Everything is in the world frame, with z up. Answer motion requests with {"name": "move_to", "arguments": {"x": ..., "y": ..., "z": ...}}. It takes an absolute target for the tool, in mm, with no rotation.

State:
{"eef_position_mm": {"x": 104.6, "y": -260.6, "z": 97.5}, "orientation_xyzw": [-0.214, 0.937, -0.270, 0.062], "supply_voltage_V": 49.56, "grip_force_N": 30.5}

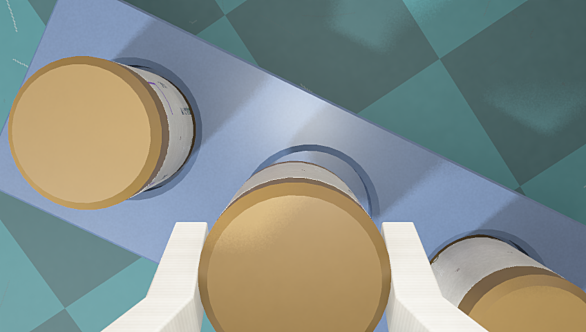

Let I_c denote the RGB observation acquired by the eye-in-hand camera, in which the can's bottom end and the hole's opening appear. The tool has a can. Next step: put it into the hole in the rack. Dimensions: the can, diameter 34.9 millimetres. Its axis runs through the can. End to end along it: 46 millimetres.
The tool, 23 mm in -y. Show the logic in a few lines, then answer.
Now at {"x": 104.6, "y": -260.6, "z": 97.5}
Move by {"x": 0.0, "y": -23.0, "z": 0.0}
x: 104.6 + 0.0 = 104.6
y: -260.6 - 23.0 = -283.6
z: 97.5 + 0.0 = 97.5
Final answer: {"name": "move_to", "arguments": {"x": 104.6, "y": -283.6, "z": 97.5}}

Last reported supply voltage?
49.56 V
